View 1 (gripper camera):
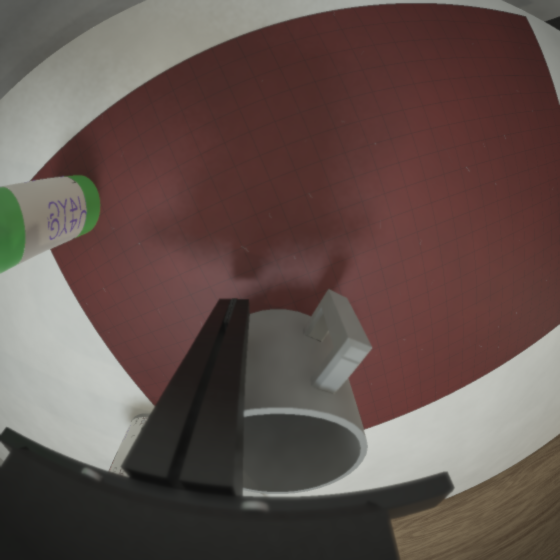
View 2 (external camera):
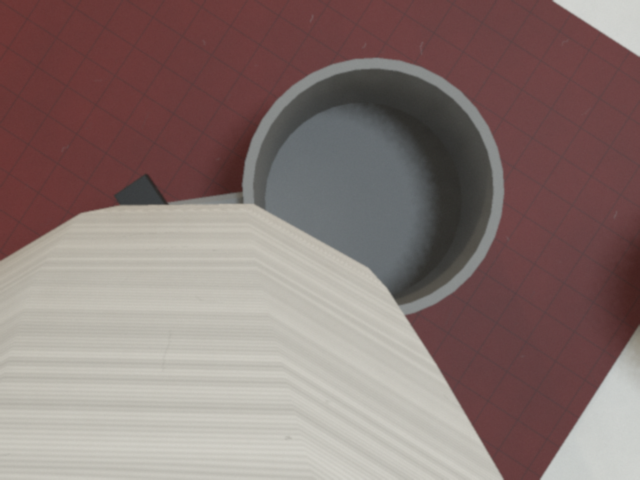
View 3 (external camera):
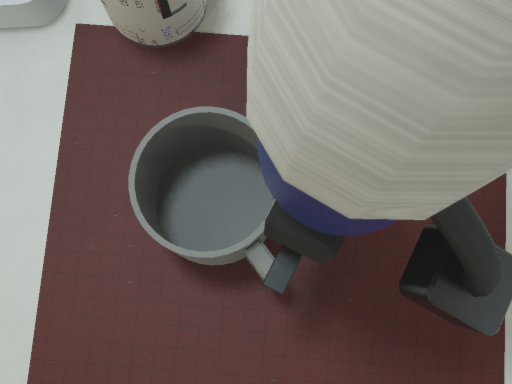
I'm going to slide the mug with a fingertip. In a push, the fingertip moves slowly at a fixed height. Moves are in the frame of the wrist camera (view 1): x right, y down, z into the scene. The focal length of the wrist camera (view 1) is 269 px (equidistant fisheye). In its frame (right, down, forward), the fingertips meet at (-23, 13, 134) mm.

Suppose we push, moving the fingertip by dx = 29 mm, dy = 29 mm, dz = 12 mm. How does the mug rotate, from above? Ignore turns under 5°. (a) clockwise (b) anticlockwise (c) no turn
a

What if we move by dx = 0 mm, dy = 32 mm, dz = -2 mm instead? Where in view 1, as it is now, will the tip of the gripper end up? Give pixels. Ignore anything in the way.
(235, 367)

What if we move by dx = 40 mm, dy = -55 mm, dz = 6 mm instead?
(312, 201)

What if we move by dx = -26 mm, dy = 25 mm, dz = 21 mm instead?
(199, 343)

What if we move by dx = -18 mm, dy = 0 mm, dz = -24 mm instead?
(184, 310)

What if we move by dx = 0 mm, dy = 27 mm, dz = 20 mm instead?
(240, 347)
